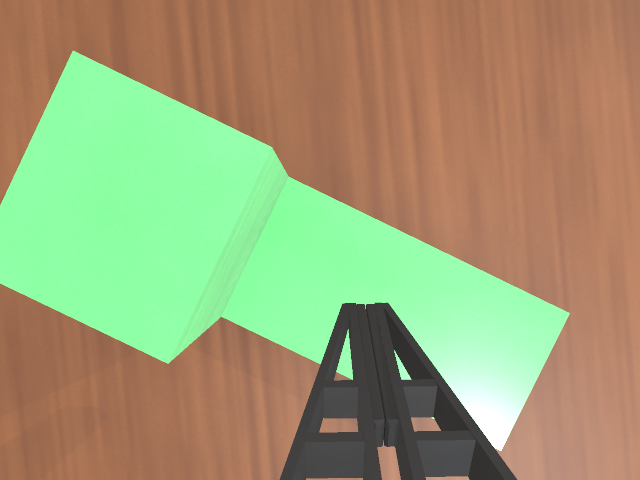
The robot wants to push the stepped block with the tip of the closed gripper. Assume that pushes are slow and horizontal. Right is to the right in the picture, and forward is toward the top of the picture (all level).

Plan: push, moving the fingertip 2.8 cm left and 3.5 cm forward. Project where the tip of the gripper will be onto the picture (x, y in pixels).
(237, 157)

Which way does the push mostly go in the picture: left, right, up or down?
up

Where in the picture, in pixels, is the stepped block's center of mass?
(245, 246)

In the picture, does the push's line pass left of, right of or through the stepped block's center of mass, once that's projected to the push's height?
Right of it

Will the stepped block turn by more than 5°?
Yes
